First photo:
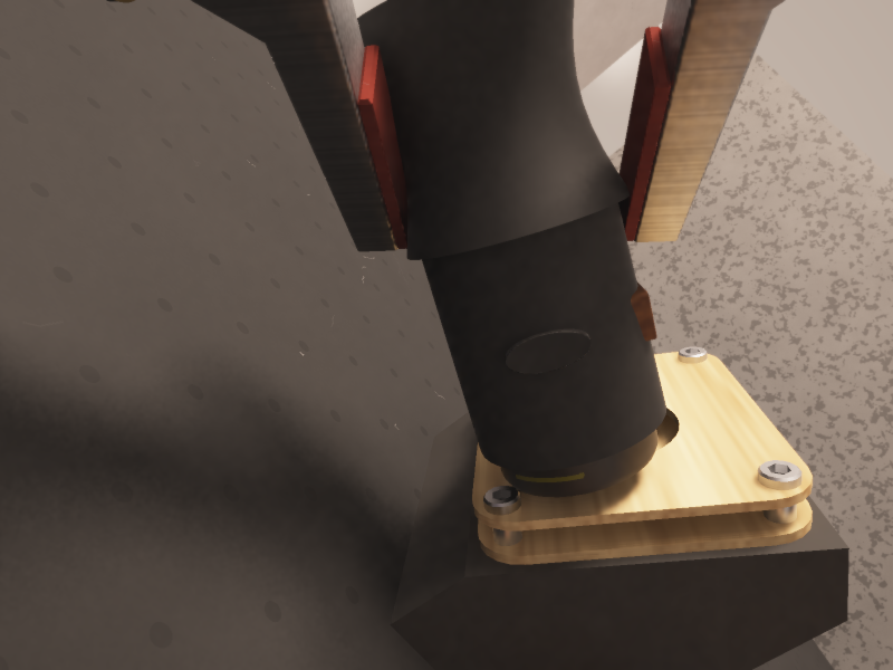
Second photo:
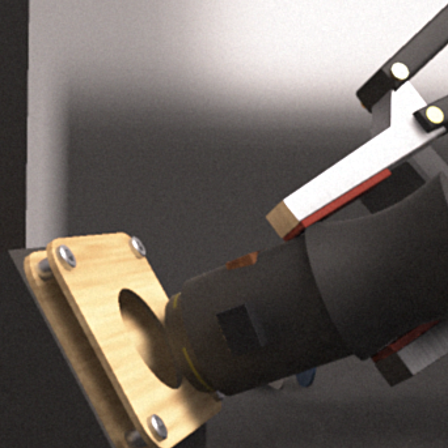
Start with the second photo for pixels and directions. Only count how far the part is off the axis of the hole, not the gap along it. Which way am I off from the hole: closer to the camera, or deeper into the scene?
Deeper into the scene.
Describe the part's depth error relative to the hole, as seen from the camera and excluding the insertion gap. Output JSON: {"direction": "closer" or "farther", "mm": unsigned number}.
{"direction": "farther", "mm": 17}
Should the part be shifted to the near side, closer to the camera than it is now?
Yes
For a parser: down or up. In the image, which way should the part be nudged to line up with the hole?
up
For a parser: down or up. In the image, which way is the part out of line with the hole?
down
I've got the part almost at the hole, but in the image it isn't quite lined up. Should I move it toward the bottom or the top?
top
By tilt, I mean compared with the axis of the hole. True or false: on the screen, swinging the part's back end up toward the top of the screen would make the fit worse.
False
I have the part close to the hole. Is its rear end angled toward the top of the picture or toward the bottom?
Bottom
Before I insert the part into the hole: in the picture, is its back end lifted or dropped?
Dropped
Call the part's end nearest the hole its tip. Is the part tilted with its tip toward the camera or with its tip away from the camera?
It's tilted 4° with its tip away from the camera.
